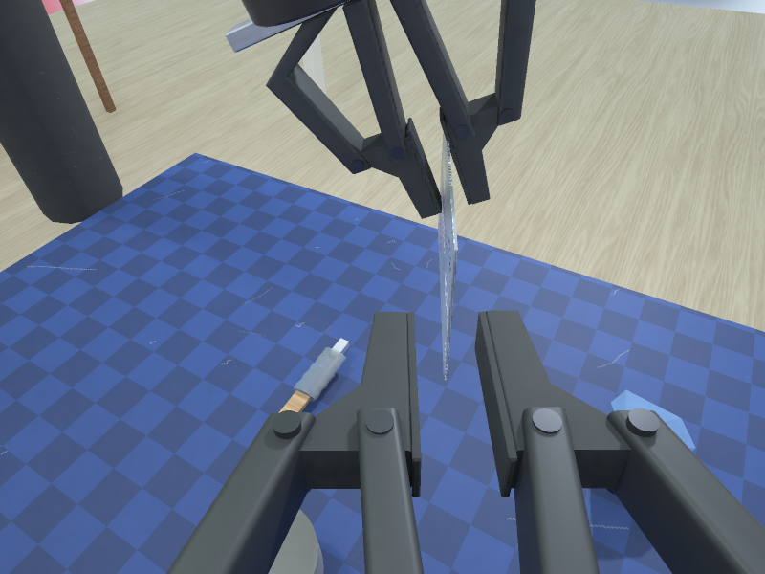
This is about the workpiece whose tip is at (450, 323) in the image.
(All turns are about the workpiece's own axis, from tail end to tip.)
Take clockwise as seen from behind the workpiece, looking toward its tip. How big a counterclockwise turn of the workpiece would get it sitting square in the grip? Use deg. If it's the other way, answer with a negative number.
-20
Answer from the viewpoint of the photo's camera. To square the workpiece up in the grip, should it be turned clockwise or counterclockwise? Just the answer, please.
Counterclockwise
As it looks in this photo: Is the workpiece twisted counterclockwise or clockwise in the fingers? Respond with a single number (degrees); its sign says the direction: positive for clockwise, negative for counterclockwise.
20
